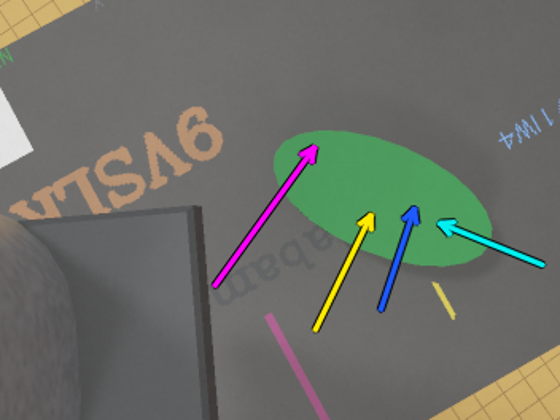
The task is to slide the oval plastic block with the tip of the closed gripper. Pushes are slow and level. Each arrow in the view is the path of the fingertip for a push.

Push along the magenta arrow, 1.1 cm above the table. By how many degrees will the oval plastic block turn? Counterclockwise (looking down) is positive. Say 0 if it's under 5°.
-32
